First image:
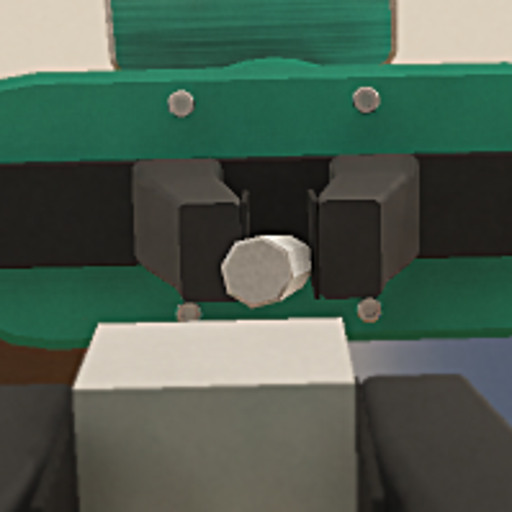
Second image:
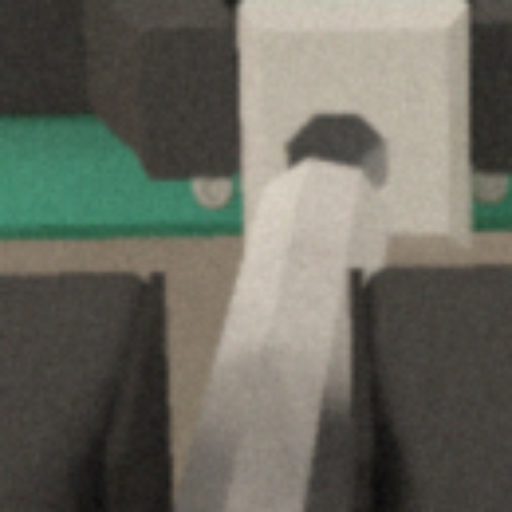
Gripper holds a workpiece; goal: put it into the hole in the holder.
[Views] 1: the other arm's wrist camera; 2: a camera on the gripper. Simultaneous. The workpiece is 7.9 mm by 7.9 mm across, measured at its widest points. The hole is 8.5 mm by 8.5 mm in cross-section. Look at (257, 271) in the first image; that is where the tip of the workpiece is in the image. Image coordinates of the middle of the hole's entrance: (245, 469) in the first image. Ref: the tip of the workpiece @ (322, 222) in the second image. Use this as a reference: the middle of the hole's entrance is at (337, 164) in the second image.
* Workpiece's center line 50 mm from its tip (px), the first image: (281, 264)
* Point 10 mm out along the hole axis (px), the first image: (246, 435)
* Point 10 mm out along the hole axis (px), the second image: (337, 179)
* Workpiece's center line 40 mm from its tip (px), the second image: (269, 480)
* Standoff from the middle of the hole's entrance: 6.4 cm
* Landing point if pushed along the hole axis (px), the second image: (325, 115)
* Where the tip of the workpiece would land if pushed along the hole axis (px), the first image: (255, 421)
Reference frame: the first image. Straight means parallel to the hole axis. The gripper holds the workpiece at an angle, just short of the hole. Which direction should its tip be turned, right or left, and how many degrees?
Right, 4 degrees
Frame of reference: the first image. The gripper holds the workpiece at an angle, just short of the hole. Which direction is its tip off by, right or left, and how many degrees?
Left, 4 degrees
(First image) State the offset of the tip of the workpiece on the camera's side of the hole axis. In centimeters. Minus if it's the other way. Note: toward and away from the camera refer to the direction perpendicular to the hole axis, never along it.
0.4
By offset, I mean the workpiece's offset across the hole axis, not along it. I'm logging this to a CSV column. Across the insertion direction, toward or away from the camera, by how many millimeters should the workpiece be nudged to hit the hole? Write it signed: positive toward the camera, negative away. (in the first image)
-4
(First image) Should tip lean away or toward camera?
away
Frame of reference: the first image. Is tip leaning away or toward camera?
toward
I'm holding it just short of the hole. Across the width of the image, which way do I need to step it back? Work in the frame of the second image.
To the right.
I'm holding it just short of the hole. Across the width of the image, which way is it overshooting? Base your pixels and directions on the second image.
To the left.
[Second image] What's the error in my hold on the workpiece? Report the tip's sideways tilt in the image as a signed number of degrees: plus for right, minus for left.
4°
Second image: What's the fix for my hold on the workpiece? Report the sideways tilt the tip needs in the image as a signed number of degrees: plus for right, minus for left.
-4°
